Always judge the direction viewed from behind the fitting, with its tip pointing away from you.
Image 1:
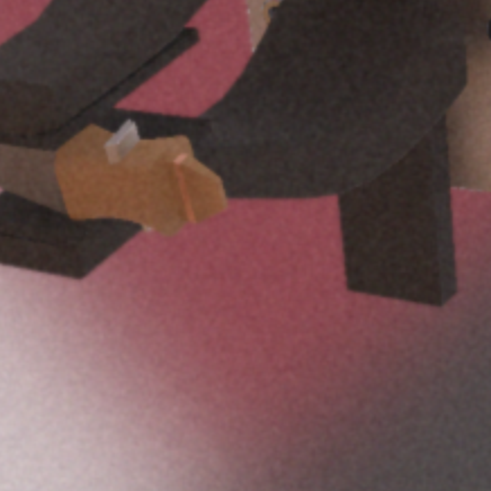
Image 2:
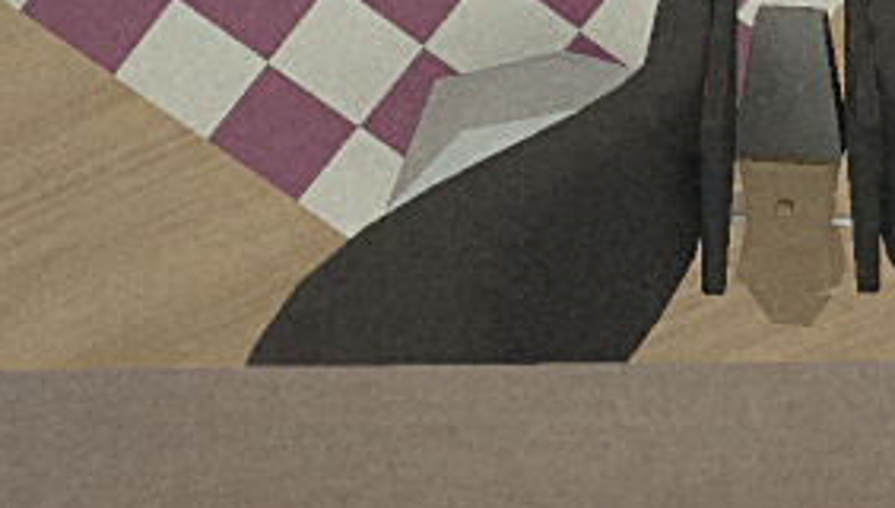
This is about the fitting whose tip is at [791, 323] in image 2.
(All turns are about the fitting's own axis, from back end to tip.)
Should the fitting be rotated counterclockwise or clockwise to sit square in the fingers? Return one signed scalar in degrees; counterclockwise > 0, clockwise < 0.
9.6

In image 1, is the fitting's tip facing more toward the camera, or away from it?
toward

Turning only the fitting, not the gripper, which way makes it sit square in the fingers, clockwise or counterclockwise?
counterclockwise
